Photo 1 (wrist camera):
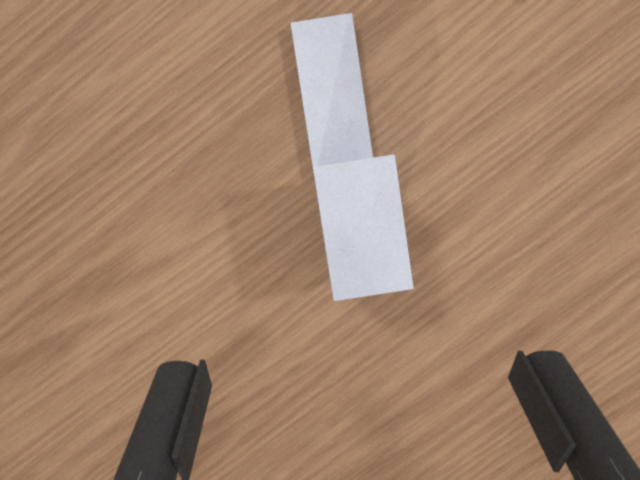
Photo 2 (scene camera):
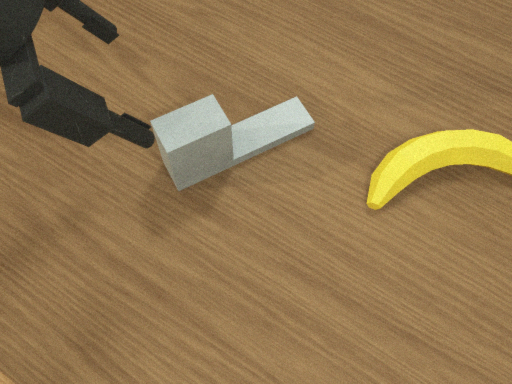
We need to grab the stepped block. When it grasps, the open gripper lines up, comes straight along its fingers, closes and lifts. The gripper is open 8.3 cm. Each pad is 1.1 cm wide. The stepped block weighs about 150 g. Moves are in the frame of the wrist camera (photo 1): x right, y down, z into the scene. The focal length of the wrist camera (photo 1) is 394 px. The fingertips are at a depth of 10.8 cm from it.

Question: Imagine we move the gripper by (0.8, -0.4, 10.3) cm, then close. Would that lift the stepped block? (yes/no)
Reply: no

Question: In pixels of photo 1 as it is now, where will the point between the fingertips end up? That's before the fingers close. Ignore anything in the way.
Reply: (356, 298)
